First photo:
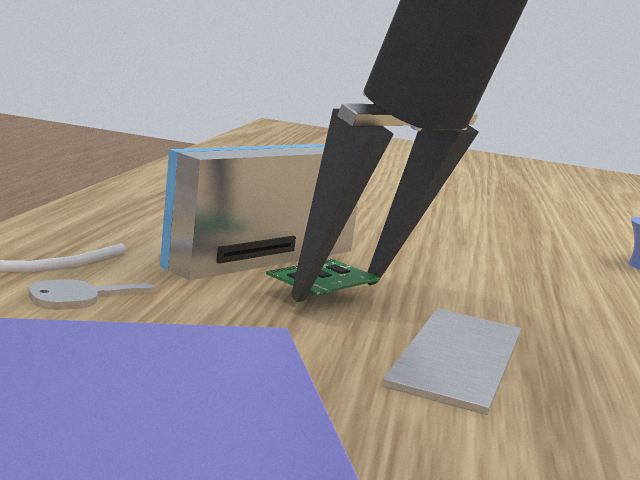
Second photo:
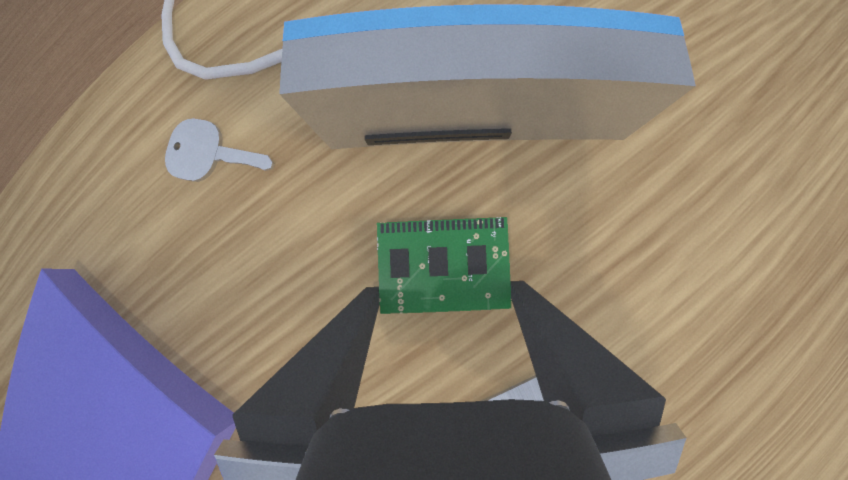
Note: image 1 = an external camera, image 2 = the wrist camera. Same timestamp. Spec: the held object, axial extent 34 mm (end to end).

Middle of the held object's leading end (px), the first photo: (300, 266)
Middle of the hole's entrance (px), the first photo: (258, 249)
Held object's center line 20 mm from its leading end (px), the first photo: (328, 277)
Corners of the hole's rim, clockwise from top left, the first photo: (224, 252), (291, 242), (290, 246), (223, 257)
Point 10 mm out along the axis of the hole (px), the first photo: (271, 254)
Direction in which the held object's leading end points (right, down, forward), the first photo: [-0.72, -0.27, 0.64]
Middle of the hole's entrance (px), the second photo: (438, 138)
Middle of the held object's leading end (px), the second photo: (442, 219)
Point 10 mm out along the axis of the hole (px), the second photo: (439, 163)
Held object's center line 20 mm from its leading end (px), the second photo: (444, 274)
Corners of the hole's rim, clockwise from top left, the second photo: (373, 141), (502, 135), (501, 137), (374, 142)
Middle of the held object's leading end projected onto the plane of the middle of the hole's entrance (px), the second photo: (438, 138)
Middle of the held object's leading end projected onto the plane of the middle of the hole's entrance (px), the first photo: (258, 249)
